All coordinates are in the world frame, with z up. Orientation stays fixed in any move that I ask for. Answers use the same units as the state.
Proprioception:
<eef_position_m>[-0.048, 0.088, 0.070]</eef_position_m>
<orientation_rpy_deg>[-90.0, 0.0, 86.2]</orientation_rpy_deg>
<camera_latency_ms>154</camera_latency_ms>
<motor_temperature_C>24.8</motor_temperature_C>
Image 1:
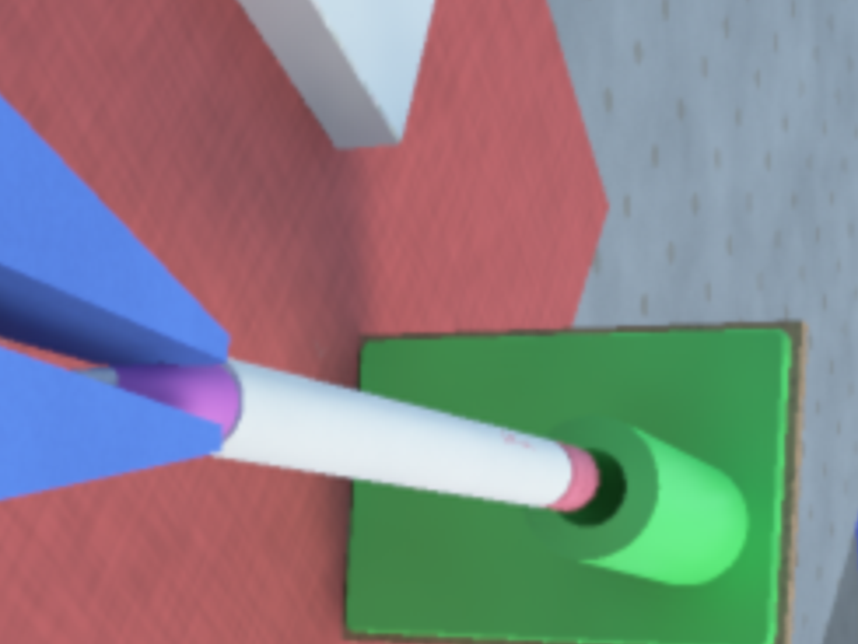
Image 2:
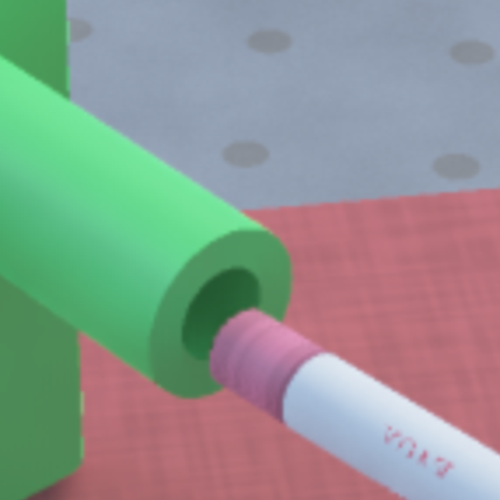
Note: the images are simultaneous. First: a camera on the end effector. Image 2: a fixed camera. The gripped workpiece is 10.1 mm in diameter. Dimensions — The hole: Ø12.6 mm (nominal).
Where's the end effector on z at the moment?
0.070 m
